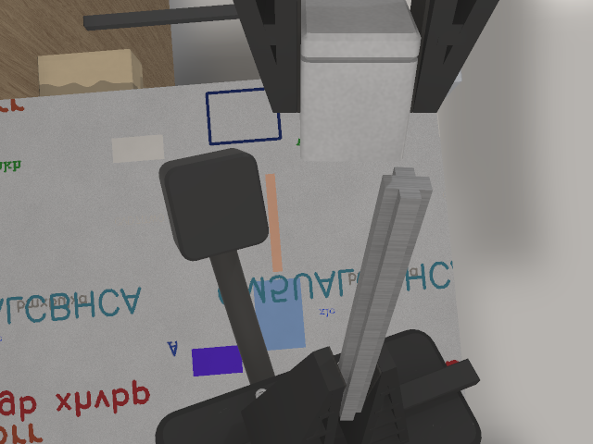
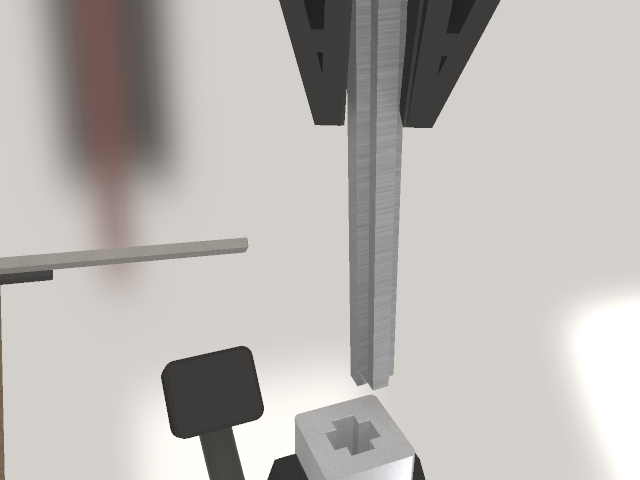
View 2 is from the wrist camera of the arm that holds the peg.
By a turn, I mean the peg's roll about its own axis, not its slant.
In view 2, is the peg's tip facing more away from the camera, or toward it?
away
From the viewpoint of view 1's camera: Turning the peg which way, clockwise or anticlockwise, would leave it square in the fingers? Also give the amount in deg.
anticlockwise, 21.0 degrees
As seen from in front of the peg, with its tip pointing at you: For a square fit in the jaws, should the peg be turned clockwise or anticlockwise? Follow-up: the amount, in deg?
anticlockwise, 21.0 degrees
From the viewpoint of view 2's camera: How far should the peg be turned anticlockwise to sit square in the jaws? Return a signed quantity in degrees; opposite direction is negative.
-21.0
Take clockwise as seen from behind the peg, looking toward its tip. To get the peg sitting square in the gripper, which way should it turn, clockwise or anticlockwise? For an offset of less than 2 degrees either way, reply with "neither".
clockwise
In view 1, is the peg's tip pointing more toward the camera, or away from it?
toward
